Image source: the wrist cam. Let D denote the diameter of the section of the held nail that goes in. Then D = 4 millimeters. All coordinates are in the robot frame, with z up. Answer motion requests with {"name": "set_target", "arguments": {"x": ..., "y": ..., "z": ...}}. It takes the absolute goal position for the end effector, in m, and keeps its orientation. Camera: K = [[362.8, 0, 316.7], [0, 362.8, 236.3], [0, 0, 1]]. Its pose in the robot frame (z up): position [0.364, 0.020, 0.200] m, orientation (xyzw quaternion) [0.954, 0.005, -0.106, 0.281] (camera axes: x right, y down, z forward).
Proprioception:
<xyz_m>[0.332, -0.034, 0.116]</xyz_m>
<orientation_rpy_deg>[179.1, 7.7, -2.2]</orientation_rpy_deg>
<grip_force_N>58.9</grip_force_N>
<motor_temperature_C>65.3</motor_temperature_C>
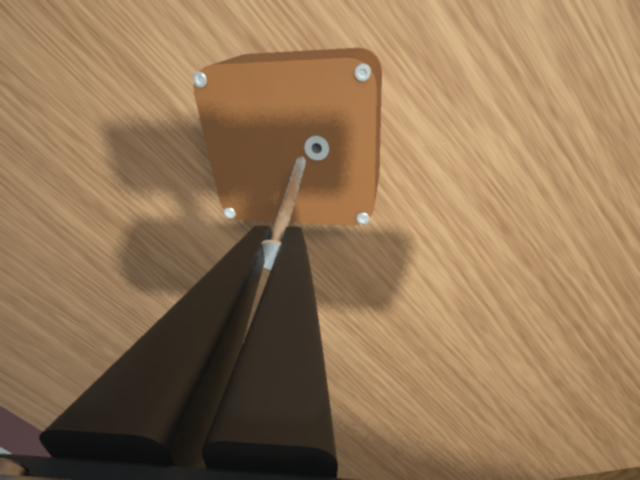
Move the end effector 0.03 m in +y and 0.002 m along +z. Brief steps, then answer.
Now at [0.332, -0.034, 0.116]
Move by [0.000, 0.030, 0.002]
x: 0.332 + 0.000 = 0.332
y: -0.034 + 0.030 = -0.004
z: 0.116 + 0.002 = 0.118
Final answer: {"name": "set_target", "arguments": {"x": 0.332, "y": -0.004, "z": 0.118}}
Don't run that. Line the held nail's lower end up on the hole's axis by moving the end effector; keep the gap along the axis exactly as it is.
{"name": "set_target", "arguments": {"x": 0.336, "y": -0.034, "z": 0.116}}
